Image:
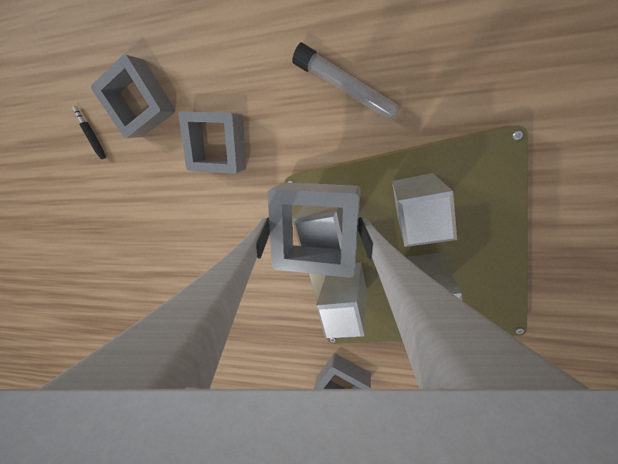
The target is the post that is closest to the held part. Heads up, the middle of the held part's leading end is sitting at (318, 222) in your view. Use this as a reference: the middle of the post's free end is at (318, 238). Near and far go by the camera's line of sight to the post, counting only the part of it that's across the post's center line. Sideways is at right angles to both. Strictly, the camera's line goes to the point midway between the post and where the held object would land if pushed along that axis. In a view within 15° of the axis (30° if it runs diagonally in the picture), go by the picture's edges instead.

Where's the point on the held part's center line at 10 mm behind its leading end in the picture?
(314, 229)
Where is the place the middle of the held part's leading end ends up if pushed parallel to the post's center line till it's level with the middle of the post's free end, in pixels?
(319, 221)
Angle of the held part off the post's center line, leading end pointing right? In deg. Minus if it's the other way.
0
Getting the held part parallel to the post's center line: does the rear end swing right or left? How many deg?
0 deg
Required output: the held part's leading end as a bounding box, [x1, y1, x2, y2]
[278, 181, 360, 262]
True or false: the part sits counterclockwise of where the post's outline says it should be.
False.
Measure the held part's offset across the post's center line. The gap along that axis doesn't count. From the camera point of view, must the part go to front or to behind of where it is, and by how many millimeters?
To behind, 9.2 mm
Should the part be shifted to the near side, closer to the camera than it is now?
No
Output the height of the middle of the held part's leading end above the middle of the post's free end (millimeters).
2.4
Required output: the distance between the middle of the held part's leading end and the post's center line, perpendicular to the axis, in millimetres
10.0
